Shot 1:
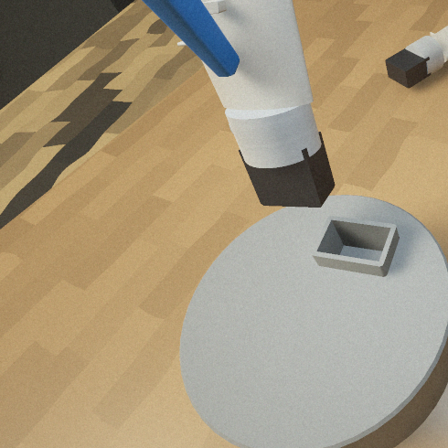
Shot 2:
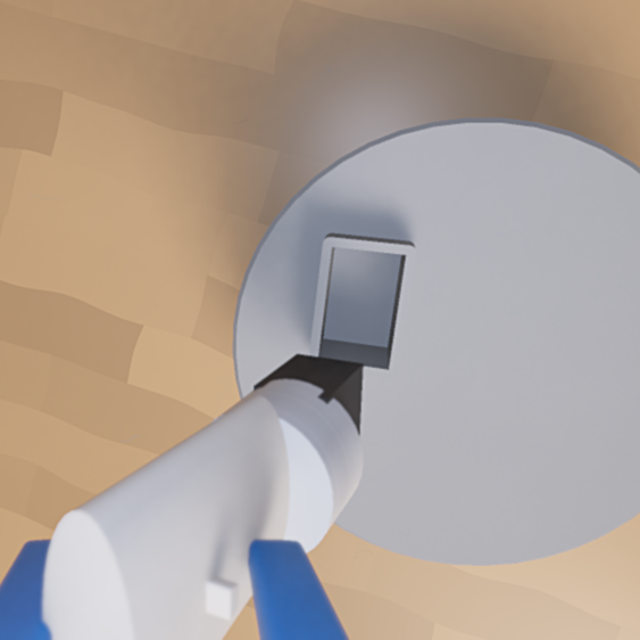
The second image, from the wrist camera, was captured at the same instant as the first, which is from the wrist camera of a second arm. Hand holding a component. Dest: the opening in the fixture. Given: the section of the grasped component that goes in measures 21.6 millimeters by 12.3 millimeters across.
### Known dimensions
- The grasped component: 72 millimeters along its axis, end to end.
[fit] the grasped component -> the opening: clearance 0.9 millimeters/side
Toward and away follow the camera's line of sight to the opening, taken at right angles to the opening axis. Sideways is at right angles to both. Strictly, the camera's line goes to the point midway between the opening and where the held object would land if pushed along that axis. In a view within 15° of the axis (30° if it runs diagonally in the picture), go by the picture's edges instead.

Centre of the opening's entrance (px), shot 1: (353, 239)
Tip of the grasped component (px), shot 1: (299, 196)
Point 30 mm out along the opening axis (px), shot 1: (328, 181)
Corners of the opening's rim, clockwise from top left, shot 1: (331, 219), (390, 227), (378, 261), (316, 251)
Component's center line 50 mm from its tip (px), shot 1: (242, 32)
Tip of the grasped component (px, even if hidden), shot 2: (329, 412)
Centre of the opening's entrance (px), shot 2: (360, 308)
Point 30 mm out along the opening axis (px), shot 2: (357, 349)
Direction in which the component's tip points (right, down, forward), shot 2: [0.51, -0.22, 0.83]
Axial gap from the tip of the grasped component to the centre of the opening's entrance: 16.8 mm
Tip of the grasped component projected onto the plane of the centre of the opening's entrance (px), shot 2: (334, 383)
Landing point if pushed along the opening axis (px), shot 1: (316, 226)
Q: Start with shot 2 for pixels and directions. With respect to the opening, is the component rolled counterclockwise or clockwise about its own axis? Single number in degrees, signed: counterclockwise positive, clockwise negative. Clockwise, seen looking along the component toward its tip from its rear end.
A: 5
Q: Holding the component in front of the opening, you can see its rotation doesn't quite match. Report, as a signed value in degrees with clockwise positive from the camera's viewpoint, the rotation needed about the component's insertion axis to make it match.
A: +5 degrees
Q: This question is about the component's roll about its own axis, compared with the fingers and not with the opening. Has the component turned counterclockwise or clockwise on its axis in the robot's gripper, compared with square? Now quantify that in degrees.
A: Counterclockwise, 1°
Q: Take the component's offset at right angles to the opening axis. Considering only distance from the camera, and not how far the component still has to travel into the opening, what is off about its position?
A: It is too far from the camera
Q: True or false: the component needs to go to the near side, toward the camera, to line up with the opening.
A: True
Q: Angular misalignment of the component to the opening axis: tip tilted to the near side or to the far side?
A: Near side
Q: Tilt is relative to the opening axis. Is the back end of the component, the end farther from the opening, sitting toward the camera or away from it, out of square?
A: Away from it
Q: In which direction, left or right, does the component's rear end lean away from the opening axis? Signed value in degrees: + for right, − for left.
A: -15
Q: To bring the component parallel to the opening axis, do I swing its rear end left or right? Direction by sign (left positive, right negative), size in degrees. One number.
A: -15
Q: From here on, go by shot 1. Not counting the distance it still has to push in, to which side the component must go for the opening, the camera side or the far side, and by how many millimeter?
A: To the camera side, 13.4 mm.
